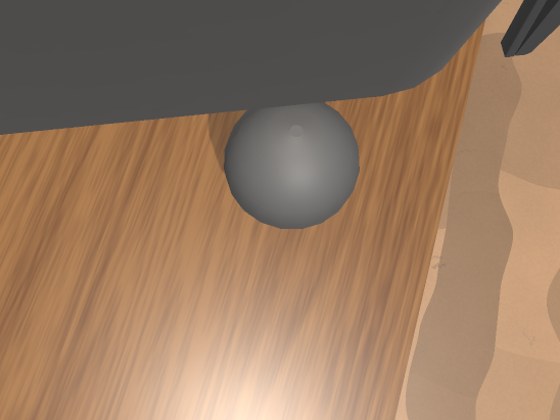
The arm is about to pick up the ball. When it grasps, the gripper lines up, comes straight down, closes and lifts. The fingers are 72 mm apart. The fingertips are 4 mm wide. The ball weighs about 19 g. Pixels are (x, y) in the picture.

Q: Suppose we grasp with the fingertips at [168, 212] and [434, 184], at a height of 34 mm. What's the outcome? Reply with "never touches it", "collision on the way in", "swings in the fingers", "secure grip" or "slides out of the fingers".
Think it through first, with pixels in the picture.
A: Way in: clear.
Between the pads: nothing. They close 2 mm to the side of it.
Answer: never touches it
